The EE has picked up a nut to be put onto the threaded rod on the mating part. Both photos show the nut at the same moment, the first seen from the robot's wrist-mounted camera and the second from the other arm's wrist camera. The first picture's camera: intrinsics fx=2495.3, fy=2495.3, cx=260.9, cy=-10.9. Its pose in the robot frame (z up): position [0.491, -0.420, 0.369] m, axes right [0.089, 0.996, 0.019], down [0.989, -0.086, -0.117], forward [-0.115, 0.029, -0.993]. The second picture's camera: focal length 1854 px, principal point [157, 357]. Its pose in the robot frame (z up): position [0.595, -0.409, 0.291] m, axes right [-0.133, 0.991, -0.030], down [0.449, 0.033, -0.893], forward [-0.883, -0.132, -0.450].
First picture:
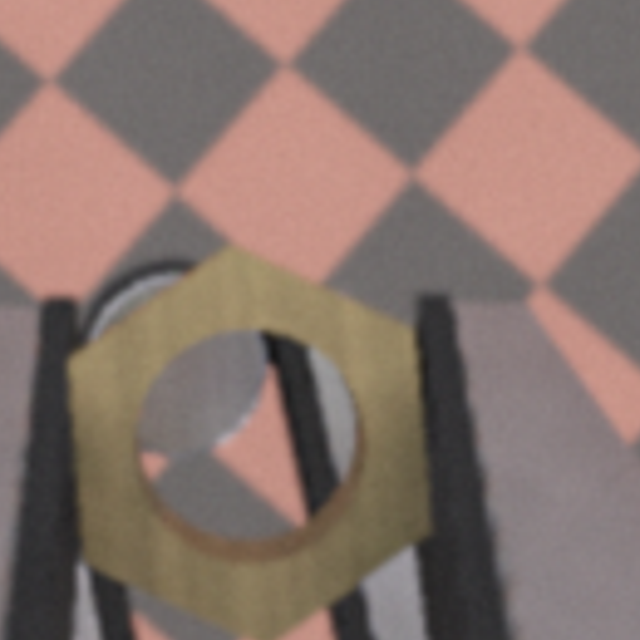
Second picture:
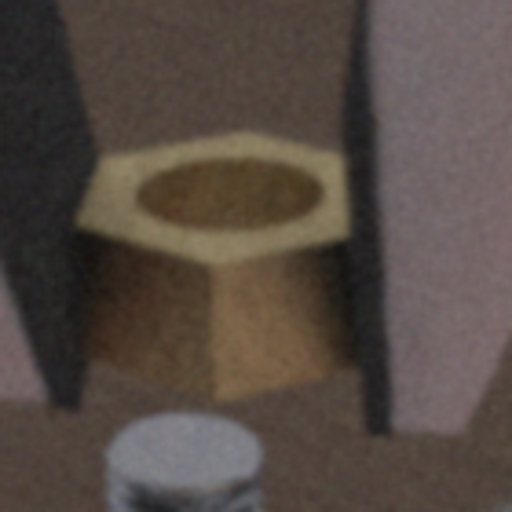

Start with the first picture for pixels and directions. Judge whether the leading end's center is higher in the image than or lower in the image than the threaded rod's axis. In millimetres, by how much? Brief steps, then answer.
Leading end at [246, 430], threaded rod at [176, 366]
Gap along the axis ≈ 10.1 mm
Pushed straight on, it lands at [239, 419]
Its miss has a component of 52.5 px toward the bottom of the picture
Scale that way ≈ 18.88 px/mm
Offset = 52.5 / 18.88 = 2.8 mm
Answer: lower, 2.8 mm

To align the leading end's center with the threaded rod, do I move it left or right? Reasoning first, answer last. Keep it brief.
Leading end at [246, 430], threaded rod at [176, 366]
Gap along the axis ≈ 10.1 mm
Pushed straight on, it lands at [239, 419]
Its miss has a component of 63.6 px right
Scale that way ≈ 18.66 px/mm
Offset = 63.6 / 18.66 = 3.4 mm
Answer: left
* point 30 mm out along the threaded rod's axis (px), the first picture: [182, 390]
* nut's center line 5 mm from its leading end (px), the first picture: [248, 439]
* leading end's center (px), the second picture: [232, 327]
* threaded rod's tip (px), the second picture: [184, 449]
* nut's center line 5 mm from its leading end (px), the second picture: [231, 249]
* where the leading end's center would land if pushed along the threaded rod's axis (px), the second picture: [230, 477]
